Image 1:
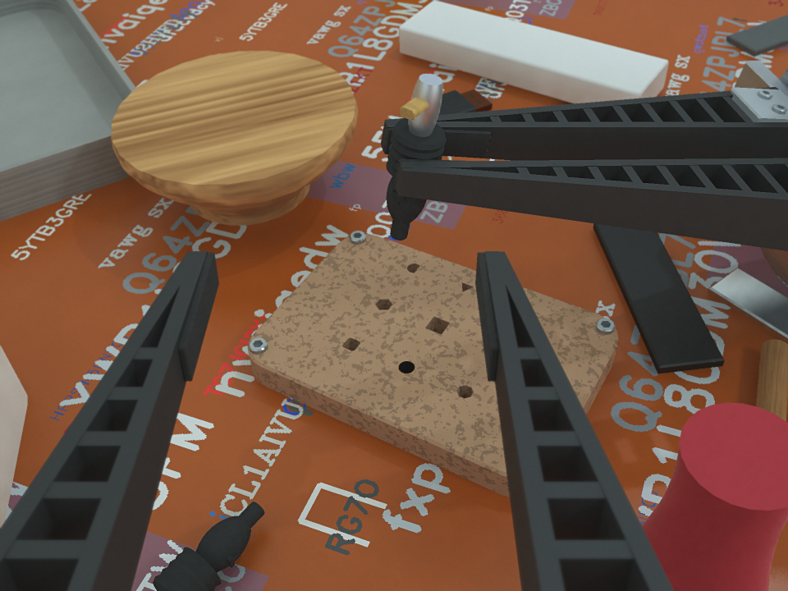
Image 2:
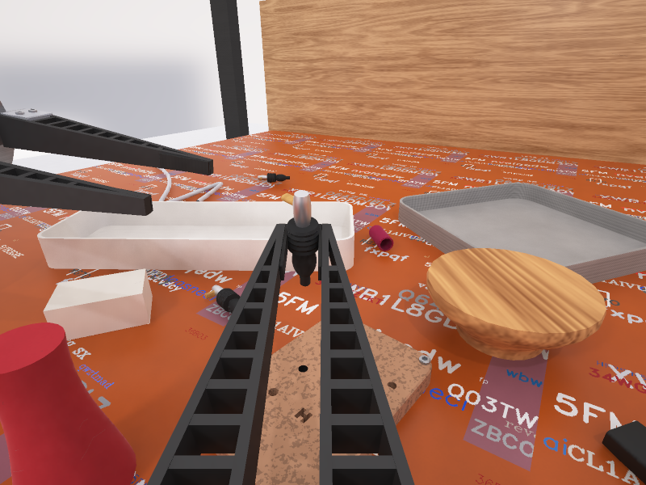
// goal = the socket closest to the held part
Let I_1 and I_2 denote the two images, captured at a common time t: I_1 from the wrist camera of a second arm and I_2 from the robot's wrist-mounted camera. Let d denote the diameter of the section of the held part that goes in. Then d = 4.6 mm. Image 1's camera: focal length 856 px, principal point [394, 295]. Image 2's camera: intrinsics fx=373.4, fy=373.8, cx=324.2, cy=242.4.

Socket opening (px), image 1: [406, 367]
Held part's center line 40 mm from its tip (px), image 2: [301, 205]
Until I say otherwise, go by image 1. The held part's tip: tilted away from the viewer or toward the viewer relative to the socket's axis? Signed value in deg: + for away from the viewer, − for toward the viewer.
-3
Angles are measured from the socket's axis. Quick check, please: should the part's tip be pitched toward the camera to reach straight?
No
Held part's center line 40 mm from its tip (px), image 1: [426, 98]
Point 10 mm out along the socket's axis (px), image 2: [302, 353]
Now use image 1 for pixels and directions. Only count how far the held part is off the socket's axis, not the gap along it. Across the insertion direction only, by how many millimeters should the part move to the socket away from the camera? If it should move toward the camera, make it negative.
-2.7 mm
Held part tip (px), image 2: [305, 282]
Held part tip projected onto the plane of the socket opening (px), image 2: [308, 368]
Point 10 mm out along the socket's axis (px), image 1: [405, 344]
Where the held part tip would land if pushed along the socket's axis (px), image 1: [404, 360]
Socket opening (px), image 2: [303, 368]
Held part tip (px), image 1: [398, 235]
